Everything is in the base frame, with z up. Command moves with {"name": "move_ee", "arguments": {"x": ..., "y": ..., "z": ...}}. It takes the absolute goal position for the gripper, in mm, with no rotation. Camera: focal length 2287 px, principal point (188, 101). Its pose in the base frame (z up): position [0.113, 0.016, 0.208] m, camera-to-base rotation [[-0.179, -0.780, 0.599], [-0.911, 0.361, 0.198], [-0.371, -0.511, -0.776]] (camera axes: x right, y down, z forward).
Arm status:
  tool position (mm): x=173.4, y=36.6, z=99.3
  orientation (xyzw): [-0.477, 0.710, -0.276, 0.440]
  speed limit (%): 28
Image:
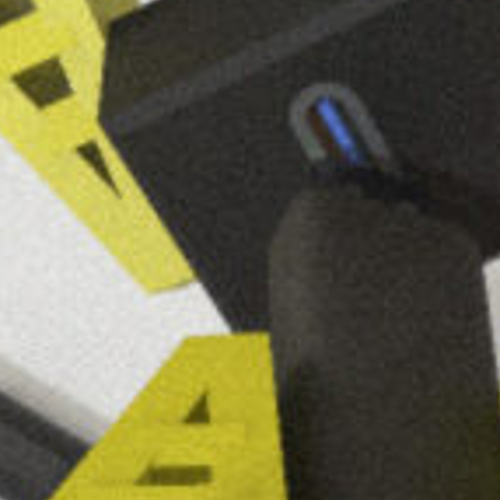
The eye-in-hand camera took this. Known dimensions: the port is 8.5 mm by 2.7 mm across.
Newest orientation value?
[-0.477, 0.710, -0.276, 0.440]

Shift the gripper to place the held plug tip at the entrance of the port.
{"name": "move_ee", "arguments": {"x": 176.2, "y": 37.4, "z": 99.7}}

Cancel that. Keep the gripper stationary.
{"name": "move_ee", "arguments": {"x": 173.4, "y": 36.6, "z": 99.3}}
